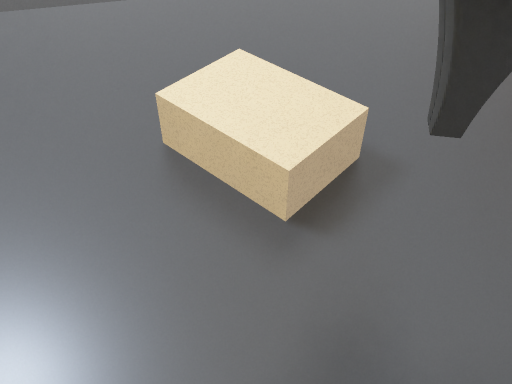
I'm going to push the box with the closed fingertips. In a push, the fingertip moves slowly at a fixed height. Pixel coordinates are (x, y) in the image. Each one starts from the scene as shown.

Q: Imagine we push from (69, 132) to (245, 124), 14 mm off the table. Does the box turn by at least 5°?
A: Yes.

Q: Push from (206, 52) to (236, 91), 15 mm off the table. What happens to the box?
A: It slides along with almost no turn.

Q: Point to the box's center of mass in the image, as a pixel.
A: (259, 126)

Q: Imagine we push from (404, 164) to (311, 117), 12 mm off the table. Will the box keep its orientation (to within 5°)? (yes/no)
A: no

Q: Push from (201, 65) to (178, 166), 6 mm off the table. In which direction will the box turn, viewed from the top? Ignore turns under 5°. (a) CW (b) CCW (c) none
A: b

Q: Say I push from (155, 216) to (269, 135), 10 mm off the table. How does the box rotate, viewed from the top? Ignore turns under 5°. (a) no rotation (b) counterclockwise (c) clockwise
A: b

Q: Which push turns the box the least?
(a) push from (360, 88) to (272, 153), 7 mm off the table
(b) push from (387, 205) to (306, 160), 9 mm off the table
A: (b)

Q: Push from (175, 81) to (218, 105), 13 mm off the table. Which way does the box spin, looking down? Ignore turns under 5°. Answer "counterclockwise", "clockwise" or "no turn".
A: no turn

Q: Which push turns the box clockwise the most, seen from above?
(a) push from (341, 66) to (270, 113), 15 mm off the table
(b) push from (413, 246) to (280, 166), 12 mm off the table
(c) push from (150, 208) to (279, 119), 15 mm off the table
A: (b)
